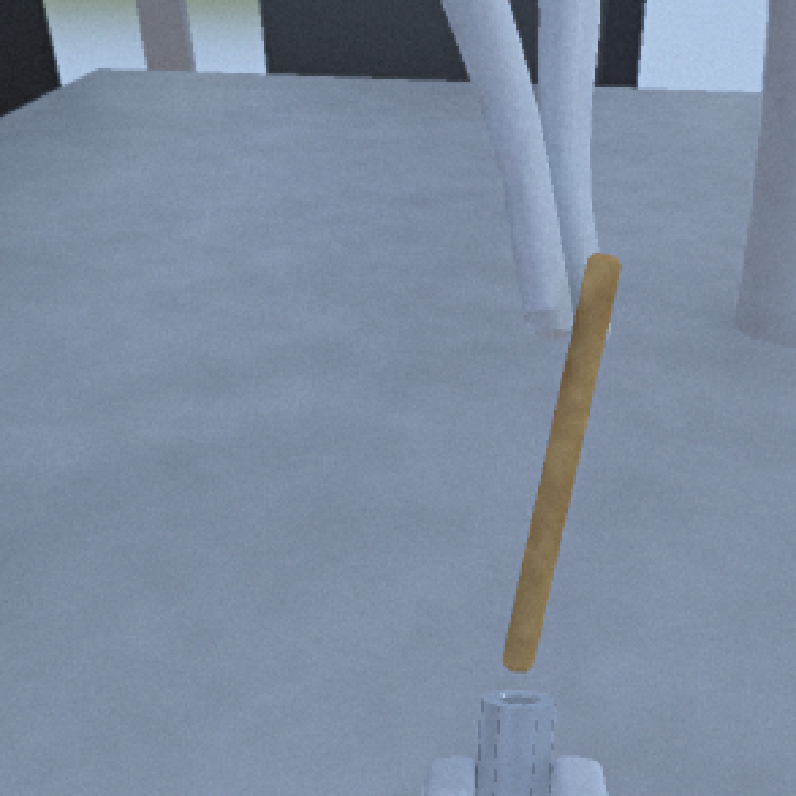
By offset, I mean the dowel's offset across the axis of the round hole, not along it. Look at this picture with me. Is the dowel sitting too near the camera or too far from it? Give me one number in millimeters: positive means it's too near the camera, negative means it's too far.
+2.6 mm
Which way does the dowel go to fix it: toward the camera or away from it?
Away from the camera, 2.6 mm.
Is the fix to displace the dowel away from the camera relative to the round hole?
Yes
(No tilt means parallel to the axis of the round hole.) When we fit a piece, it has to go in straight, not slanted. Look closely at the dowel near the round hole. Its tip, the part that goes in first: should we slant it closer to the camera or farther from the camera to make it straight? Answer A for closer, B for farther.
A
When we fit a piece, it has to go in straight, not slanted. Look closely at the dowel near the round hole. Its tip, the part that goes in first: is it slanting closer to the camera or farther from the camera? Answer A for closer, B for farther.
B
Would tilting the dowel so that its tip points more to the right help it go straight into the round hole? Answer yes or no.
yes
